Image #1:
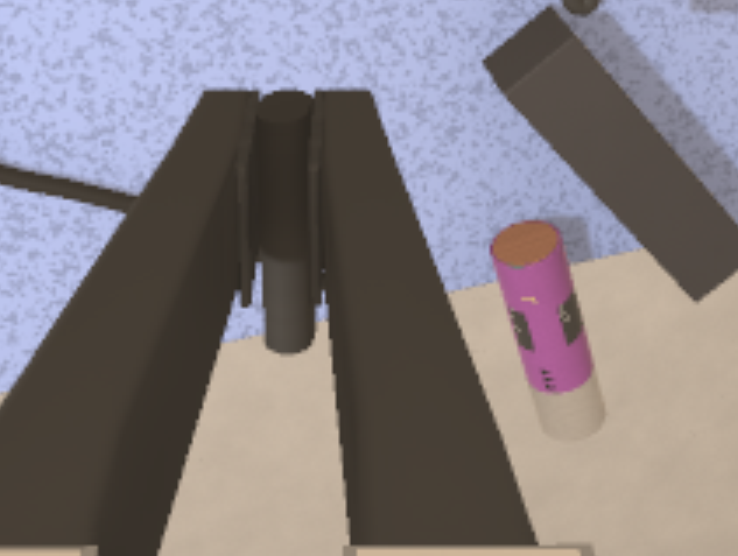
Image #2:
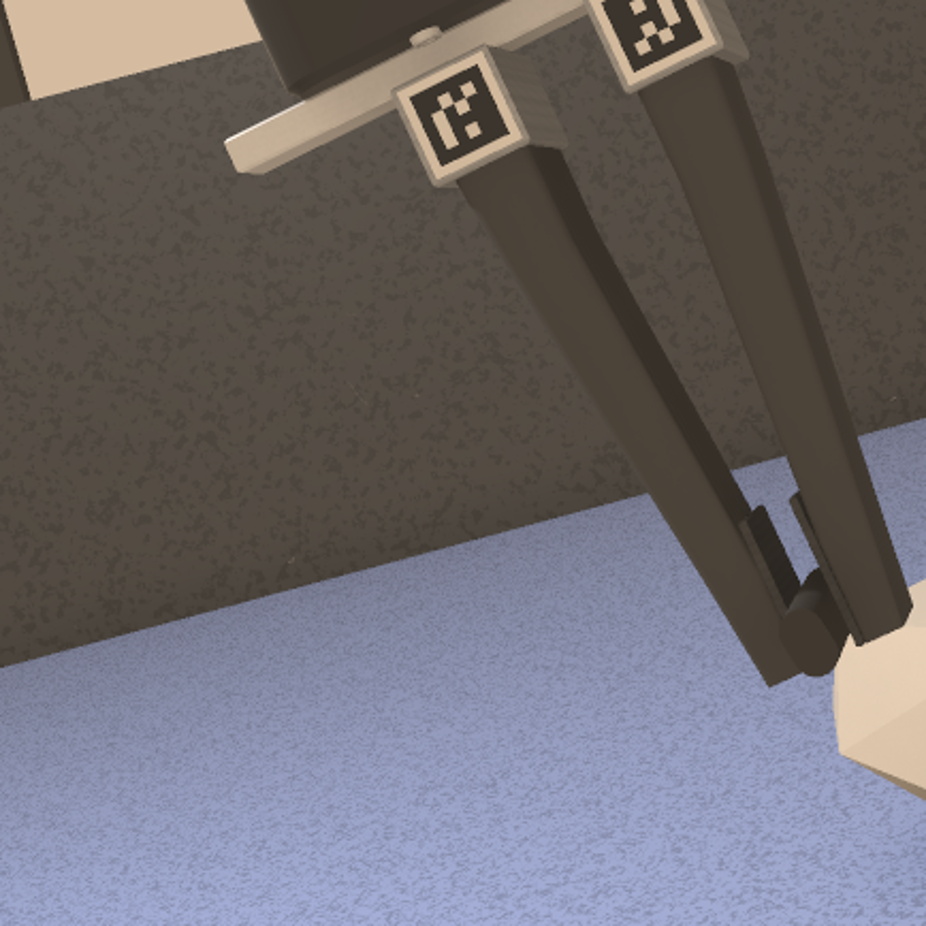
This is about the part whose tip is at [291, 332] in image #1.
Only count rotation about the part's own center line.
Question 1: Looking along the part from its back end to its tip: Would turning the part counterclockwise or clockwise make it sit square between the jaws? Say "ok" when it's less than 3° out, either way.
counterclockwise
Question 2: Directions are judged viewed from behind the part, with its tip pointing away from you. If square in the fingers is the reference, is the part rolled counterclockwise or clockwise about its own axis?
clockwise
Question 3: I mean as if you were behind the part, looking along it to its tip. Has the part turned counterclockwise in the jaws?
no
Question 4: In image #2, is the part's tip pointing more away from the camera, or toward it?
toward
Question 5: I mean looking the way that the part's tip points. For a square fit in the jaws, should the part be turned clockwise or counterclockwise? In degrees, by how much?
counterclockwise, 8°
